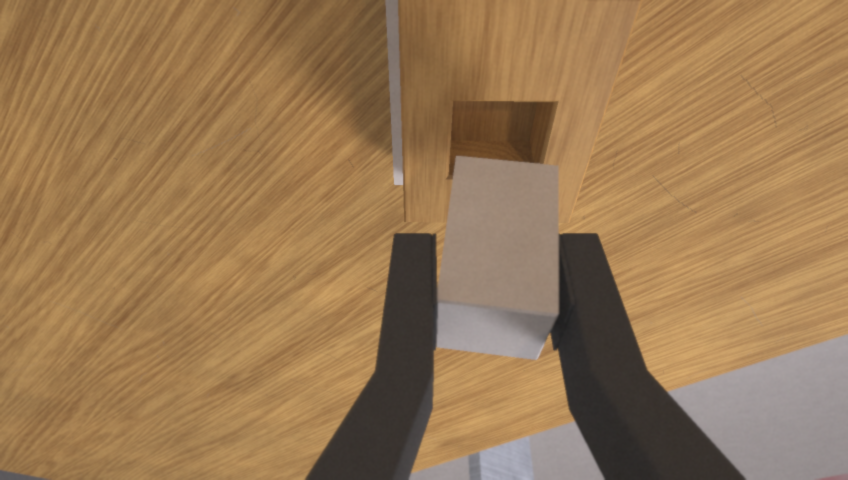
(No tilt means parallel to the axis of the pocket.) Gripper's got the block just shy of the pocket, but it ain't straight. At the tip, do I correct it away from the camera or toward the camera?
Away

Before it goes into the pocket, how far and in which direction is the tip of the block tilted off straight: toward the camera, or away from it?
5° toward the camera

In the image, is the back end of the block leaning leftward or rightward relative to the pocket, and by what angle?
Leftward, 9°

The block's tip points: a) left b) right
b

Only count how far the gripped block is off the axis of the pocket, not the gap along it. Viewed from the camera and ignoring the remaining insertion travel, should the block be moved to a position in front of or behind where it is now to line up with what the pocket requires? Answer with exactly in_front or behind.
in_front

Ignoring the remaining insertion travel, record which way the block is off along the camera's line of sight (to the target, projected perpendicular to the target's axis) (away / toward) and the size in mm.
Away, 4.1 mm

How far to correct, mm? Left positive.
-0.7 mm

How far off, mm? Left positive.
0.7 mm

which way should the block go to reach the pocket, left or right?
right
